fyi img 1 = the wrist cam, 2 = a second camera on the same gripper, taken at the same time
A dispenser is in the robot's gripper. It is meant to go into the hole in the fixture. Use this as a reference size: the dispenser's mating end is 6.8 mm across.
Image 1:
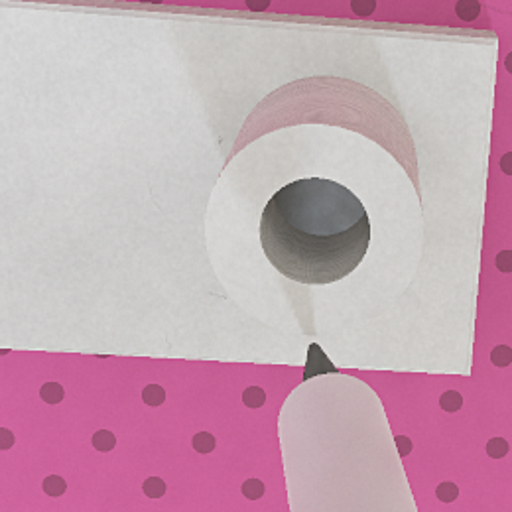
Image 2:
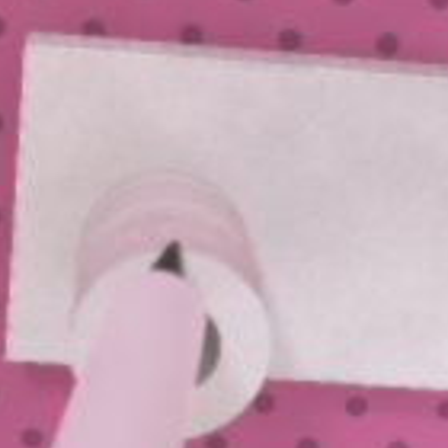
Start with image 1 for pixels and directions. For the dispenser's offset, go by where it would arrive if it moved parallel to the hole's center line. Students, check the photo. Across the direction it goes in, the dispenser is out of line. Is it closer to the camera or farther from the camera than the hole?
Farther
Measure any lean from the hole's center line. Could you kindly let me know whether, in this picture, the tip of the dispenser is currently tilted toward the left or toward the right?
The tip is tilted toward the left.
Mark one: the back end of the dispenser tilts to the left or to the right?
right
